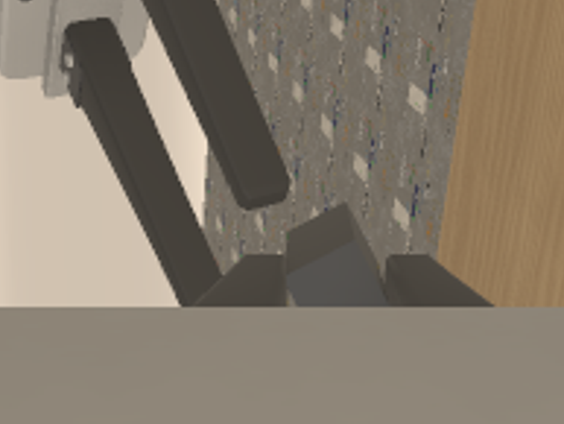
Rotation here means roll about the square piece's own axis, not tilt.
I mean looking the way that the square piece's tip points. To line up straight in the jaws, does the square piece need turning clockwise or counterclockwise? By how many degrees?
clockwise, 28°

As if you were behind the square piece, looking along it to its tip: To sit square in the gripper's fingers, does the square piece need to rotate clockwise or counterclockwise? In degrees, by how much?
clockwise, 28°

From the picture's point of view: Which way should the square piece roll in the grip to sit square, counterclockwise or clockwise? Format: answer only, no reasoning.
clockwise
